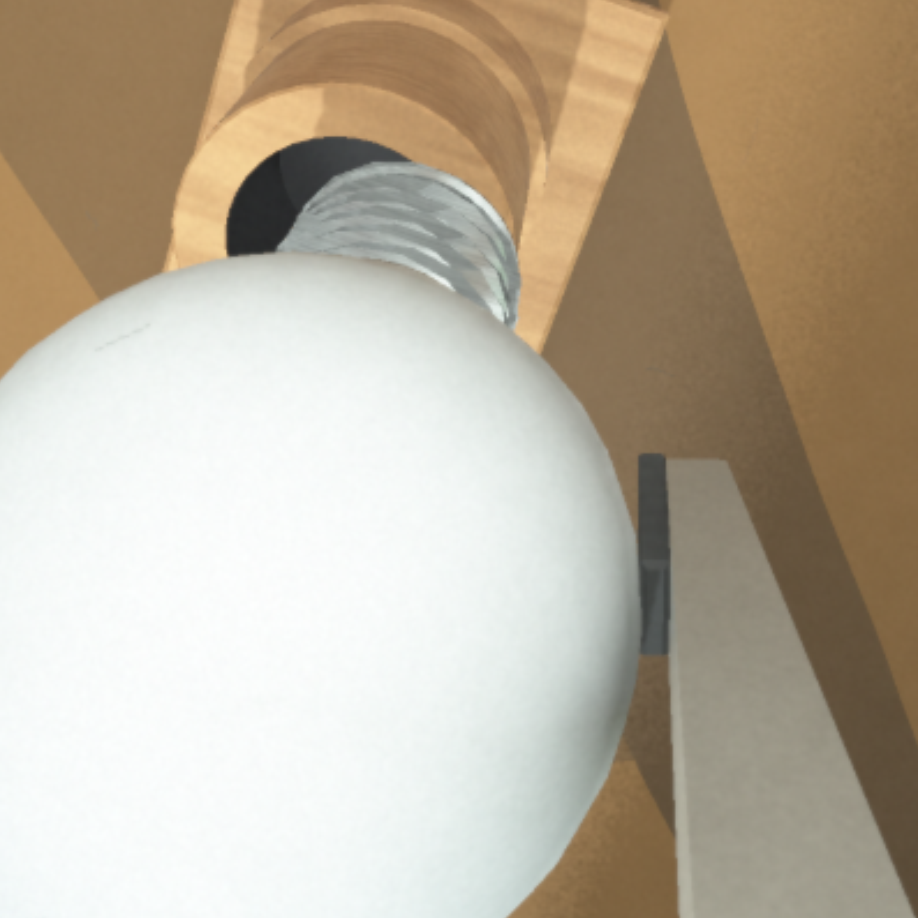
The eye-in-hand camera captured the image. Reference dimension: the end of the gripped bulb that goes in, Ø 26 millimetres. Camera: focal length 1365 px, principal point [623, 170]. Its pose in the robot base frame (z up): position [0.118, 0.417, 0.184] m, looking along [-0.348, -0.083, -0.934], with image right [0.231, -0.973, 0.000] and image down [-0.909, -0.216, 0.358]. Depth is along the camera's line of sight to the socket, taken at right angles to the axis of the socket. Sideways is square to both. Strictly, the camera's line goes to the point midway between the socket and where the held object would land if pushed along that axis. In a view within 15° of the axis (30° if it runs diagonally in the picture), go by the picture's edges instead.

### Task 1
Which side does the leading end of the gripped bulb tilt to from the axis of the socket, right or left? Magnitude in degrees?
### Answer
0°
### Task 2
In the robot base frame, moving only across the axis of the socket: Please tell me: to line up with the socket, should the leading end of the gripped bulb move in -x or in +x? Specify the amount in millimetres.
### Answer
-x, 2 mm
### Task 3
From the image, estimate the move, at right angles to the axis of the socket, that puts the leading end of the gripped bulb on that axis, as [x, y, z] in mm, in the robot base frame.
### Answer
[-1.6, 7.4, 0.0]
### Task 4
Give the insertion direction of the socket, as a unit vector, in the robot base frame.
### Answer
[0.00, 0.00, -1.00]
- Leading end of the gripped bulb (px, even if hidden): [405, 267]
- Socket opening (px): [344, 247]
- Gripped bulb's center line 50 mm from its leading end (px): [305, 552]
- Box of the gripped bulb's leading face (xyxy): [297, 166, 513, 362]
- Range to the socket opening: 15.6 cm
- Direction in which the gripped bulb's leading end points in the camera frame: [0.00, -0.36, 0.93]
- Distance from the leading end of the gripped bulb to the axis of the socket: 8 mm
